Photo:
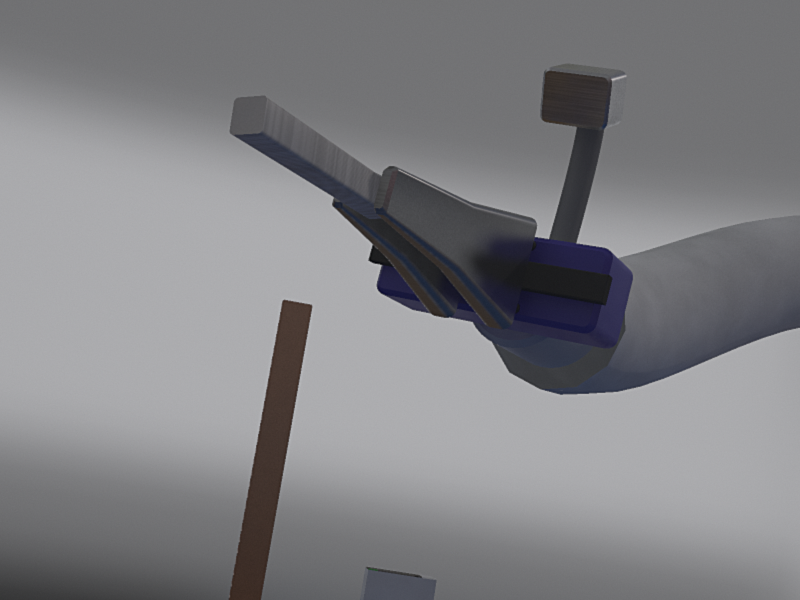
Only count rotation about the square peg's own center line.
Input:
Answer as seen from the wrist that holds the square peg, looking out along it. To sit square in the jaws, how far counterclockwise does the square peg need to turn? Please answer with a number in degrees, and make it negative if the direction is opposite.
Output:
+9
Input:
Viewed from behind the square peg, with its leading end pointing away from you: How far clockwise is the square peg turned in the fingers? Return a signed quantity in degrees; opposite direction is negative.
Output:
+9
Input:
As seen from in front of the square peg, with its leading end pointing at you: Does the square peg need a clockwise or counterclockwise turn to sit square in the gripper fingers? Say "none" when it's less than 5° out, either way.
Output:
Clockwise
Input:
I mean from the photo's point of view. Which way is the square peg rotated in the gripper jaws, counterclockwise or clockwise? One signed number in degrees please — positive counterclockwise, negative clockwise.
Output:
+9
